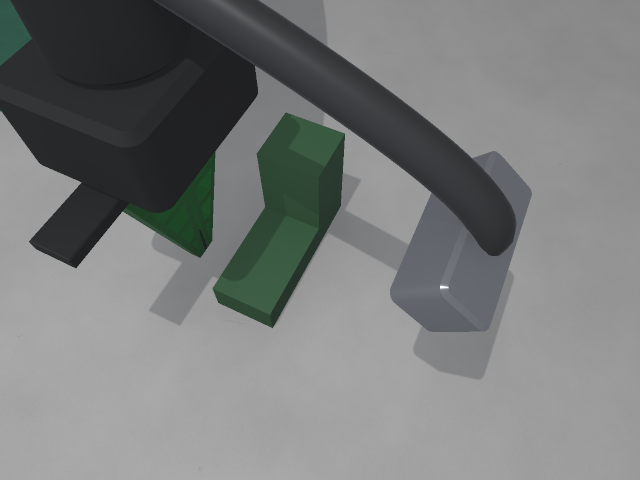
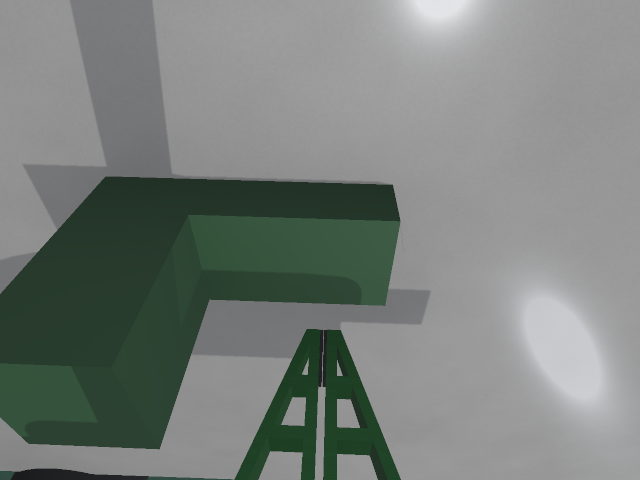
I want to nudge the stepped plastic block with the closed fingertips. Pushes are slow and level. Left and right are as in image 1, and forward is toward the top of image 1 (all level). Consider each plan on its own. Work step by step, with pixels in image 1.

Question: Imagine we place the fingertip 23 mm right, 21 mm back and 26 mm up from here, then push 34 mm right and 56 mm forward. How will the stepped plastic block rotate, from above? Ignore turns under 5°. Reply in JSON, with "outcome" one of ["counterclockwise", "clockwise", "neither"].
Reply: Center of mass: (291, 211)
Path: (235, 259) to (310, 163)
The line of the push goes through the center of mass.
That leaves almost no lever to turn it.
Answer: {"outcome": "neither"}

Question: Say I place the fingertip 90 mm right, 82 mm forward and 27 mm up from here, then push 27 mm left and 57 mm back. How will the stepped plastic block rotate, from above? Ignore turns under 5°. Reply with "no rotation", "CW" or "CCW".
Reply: Center of mass: (291, 211)
Path: (370, 95) to (321, 176)
Looking along the push, its line passes 11 mm left of the center of mass.
Pushing on the left turns it clockwise.
Answer: CW

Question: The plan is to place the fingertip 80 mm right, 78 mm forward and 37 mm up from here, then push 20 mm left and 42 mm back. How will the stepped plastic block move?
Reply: Center of mass: (291, 211)
Path: (354, 87) to (316, 147)
Looking along the push, its line passes 4 mm left of the center of mass.
That leaves almost no lever to turn it.
Answer: It slides along with almost no turn.

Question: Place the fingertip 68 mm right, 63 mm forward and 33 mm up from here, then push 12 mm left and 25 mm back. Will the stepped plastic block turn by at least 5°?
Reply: Center of mass: (291, 211)
Path: (332, 112) to (309, 148)
The line of the push goes through the center of mass.
That leaves almost no lever to turn it.
Answer: No

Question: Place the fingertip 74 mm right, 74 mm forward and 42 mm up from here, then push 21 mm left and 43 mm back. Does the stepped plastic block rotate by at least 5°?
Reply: Center of mass: (291, 211)
Path: (343, 85) to (302, 148)
The line of the push goes through the center of mass.
That leaves almost no lever to turn it.
Answer: No.

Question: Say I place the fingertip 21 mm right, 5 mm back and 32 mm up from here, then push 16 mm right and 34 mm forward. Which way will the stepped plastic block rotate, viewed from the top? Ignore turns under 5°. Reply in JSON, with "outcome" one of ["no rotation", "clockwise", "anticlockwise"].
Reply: Center of mass: (291, 211)
Path: (231, 223) to (270, 165)
Looking along the push, its line passes 13 mm left of the center of mass.
Pushing on the left turns it clockwise.
Answer: {"outcome": "clockwise"}

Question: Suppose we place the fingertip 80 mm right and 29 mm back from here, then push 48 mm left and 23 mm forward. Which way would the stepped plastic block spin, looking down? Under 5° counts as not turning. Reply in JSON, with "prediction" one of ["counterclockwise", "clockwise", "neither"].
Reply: Center of mass: (291, 211)
Path: (357, 298) to (263, 257)
Looking along the push, its line passes 27 mm left of the center of mass.
Pushing on the left turns it clockwise.
Answer: {"prediction": "clockwise"}

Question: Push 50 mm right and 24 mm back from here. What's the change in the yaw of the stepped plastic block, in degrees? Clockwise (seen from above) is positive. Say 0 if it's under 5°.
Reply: Center of mass: (291, 211)
Path: (201, 247) to (297, 289)
Looking along the push, its line passes 36 mm right of the center of mass.
Pushing on the right turns it counterclockwise.
Answer: -43
